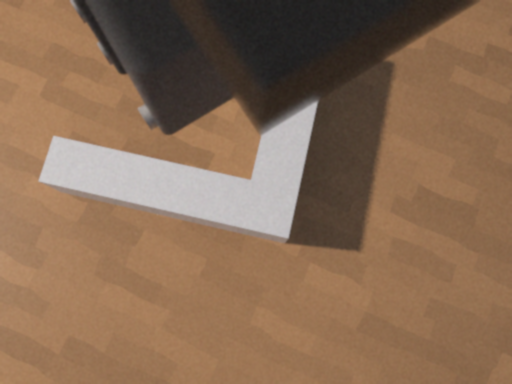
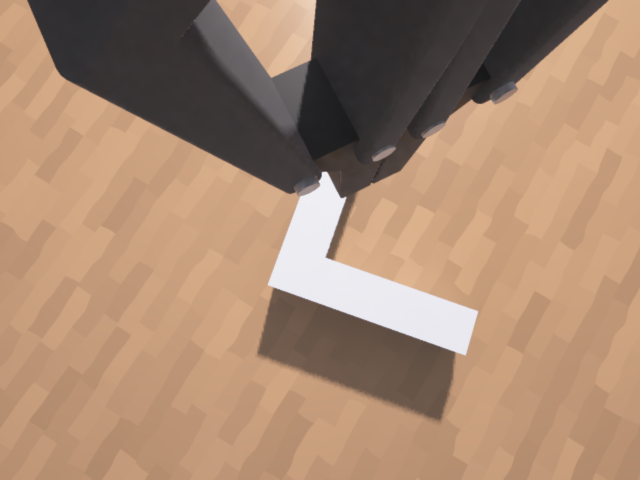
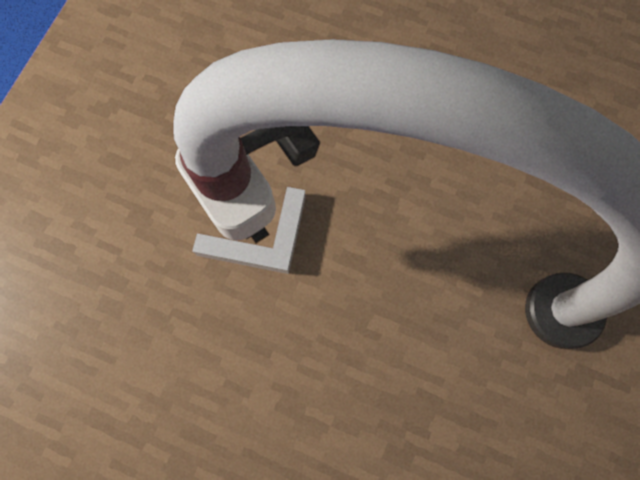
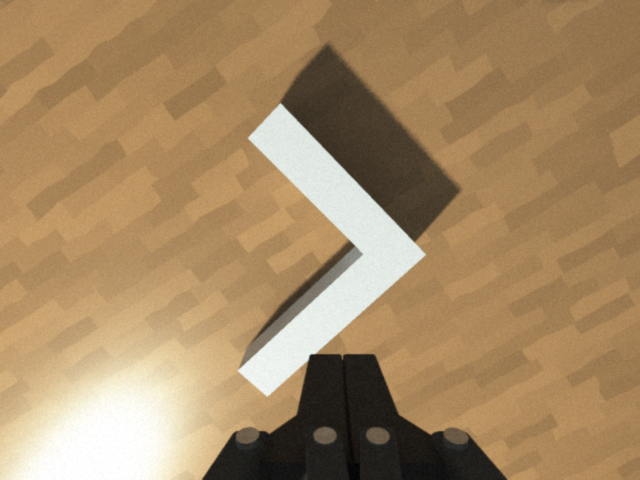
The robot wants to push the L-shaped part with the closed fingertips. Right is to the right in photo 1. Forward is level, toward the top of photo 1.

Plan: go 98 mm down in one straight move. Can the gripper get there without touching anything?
No.
